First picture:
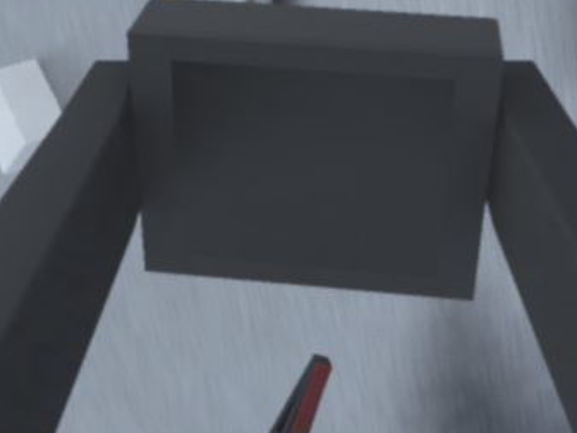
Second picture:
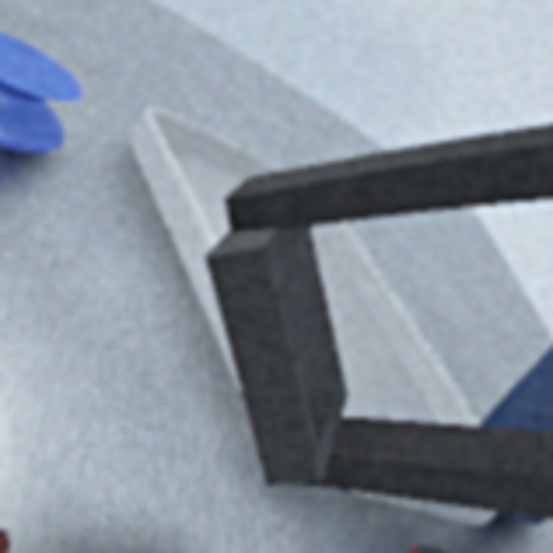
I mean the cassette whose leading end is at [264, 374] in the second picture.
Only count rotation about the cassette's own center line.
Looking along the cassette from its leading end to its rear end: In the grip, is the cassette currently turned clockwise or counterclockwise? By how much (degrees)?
Counterclockwise, 6°
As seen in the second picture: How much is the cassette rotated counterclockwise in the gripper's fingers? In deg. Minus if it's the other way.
6
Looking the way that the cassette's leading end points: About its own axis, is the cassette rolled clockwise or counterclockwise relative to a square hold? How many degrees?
Clockwise, 6°
